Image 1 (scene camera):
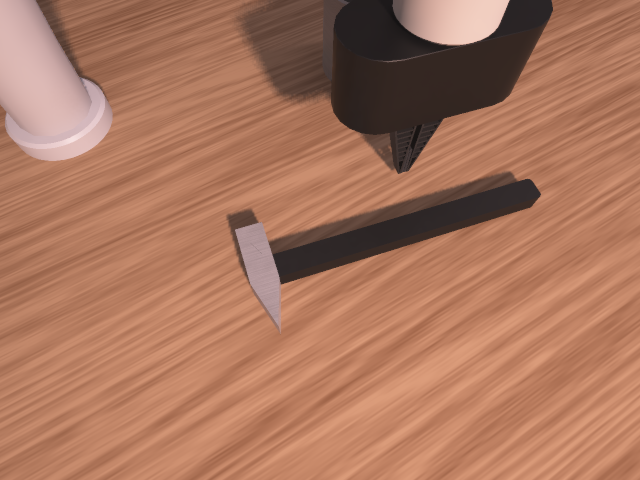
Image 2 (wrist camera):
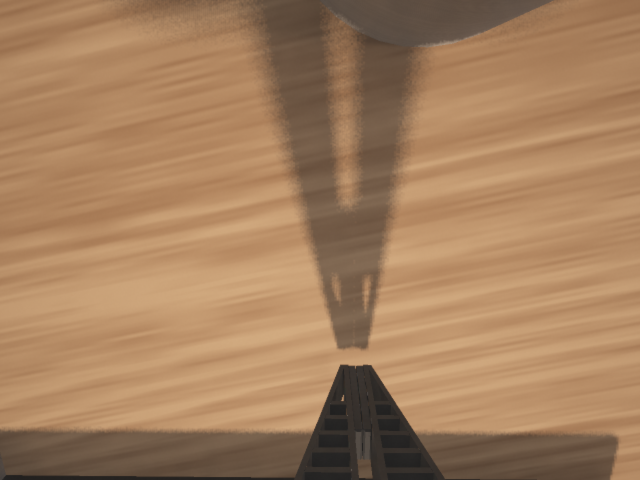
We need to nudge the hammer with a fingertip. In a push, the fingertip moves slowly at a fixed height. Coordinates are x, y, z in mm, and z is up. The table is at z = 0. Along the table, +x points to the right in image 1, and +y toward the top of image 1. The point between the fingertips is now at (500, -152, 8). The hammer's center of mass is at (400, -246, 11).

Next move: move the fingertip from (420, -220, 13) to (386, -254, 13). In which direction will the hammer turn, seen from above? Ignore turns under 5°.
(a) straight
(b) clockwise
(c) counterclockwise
a
